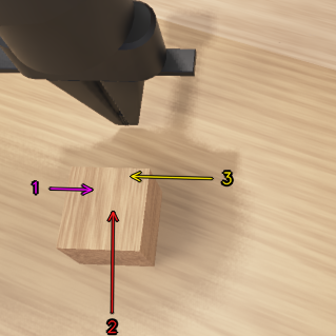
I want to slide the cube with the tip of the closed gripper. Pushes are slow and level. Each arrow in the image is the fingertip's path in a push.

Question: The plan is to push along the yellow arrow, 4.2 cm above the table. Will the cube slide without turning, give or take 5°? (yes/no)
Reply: no
